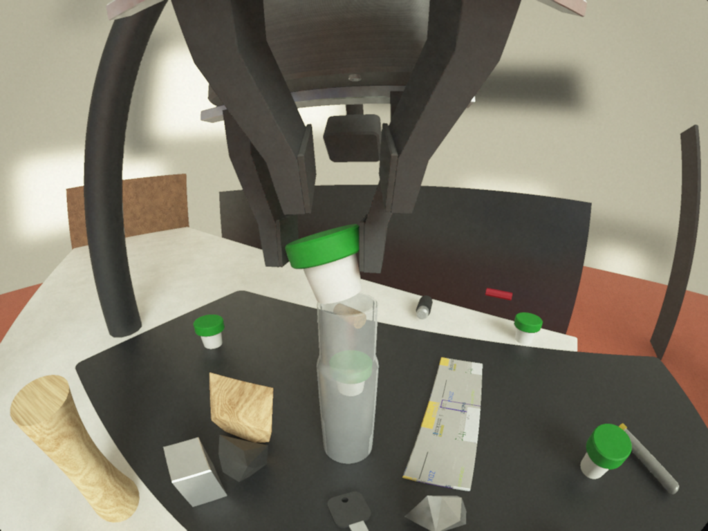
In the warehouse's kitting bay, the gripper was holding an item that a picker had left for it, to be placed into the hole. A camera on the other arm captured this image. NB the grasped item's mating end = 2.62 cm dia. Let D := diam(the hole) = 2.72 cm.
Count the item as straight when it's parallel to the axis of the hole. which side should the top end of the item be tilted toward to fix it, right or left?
right
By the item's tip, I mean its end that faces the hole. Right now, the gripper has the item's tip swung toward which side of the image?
Right
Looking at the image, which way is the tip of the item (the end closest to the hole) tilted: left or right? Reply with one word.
right
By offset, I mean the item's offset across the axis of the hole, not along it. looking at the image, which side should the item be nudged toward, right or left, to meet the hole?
right
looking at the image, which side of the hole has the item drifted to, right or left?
left
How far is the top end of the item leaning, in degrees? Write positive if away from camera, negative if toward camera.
+4.2°
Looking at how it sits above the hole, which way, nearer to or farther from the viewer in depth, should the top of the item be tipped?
Toward the viewer
